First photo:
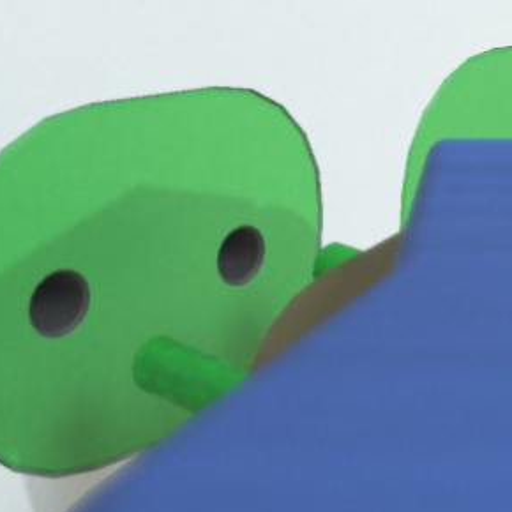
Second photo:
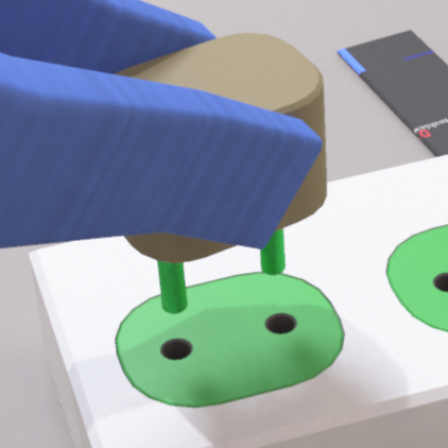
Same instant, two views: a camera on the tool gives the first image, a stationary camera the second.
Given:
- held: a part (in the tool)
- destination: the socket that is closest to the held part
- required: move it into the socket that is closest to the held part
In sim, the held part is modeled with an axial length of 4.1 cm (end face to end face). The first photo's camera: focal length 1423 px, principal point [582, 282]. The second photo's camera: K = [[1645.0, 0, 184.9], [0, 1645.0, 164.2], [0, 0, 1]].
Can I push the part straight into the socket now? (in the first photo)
Not yet. Roll the part 11° clockwise, as seen from its tail end. Then push it straight in.
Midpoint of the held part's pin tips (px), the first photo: [244, 310]
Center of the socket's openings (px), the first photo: [156, 278]
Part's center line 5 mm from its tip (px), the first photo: [288, 326]
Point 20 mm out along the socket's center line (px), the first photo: [327, 343]
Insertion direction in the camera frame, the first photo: [-0.82, -0.26, 0.52]
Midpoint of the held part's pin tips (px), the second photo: [224, 288]
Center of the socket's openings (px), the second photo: [229, 336]
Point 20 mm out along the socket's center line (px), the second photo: [221, 246]
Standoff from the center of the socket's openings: 10.7 mm
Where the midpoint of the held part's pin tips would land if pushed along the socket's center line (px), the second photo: [228, 335]
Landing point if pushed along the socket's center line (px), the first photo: [156, 276]
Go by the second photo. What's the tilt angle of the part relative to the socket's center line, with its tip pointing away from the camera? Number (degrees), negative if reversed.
0
